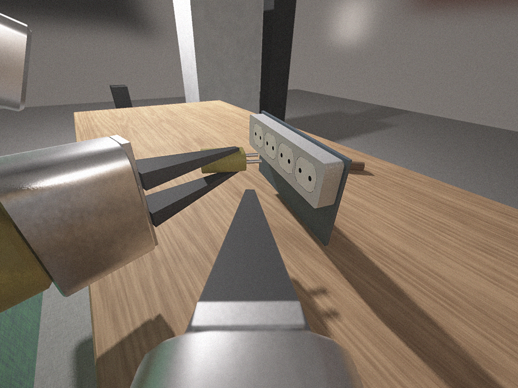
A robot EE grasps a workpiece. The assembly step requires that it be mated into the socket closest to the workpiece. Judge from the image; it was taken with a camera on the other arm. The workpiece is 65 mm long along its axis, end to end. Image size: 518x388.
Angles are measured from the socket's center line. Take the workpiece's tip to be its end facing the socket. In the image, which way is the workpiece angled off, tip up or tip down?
Tip down

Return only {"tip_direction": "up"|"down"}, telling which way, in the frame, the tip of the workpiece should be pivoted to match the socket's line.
{"tip_direction": "up"}

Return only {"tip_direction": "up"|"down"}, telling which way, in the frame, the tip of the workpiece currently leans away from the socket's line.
{"tip_direction": "down"}

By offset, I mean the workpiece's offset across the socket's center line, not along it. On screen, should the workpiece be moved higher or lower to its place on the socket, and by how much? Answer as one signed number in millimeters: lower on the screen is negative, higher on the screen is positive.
-4.3 mm

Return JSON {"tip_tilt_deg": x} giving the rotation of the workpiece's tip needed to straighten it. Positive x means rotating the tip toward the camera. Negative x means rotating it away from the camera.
{"tip_tilt_deg": -9}

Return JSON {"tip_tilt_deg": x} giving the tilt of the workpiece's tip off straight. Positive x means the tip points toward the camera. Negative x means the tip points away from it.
{"tip_tilt_deg": 9}
